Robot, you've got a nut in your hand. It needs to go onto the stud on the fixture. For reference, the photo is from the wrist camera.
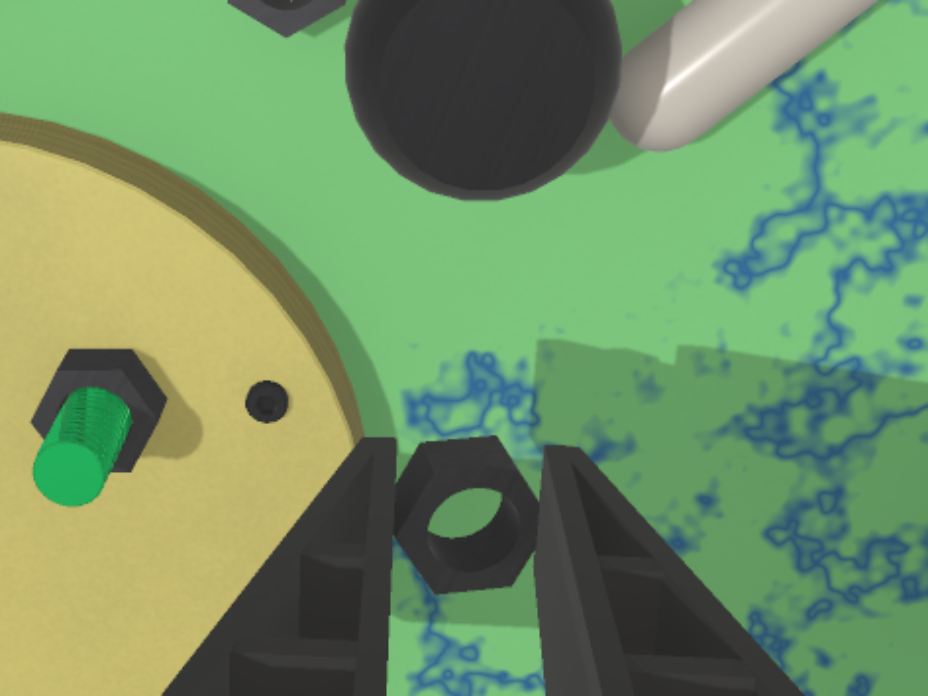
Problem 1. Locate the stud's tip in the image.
(67,475)
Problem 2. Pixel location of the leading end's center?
(457,497)
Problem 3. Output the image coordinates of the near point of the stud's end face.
(73,443)
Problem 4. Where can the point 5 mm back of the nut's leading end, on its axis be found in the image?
(469,521)
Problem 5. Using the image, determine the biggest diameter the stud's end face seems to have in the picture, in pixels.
73 px
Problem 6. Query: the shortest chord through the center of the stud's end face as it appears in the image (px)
63 px
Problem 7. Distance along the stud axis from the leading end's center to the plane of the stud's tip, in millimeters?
12.1 mm
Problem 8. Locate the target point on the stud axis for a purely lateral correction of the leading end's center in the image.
(40,530)
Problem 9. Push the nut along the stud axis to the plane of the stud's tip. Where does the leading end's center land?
(455,443)
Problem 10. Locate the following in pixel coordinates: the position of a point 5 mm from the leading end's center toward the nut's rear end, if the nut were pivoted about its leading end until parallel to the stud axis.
(458,522)
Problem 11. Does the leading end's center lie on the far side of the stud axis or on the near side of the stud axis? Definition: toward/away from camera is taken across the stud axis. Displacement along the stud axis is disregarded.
near side
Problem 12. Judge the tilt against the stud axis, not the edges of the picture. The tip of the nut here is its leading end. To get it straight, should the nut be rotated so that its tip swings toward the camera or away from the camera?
Toward the camera
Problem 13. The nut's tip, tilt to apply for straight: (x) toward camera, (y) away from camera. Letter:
x
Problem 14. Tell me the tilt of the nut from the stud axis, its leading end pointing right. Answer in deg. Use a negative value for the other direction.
-11
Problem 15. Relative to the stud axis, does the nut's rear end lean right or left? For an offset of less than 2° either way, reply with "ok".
right
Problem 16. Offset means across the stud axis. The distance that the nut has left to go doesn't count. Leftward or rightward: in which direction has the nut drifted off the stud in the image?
Rightward
